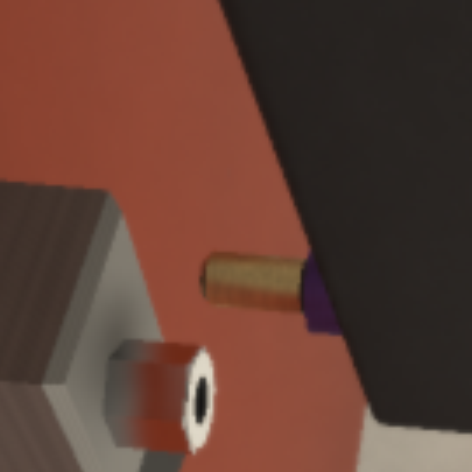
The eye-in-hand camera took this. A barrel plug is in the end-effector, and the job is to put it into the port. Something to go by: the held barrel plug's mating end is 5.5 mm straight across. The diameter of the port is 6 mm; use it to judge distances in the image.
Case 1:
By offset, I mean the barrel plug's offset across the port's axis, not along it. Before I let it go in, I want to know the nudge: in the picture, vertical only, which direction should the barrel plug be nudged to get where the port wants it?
Down

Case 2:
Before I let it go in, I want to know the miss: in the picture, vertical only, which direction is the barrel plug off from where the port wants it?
Up

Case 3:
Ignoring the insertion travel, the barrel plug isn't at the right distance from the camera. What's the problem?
It's too close to the camera.
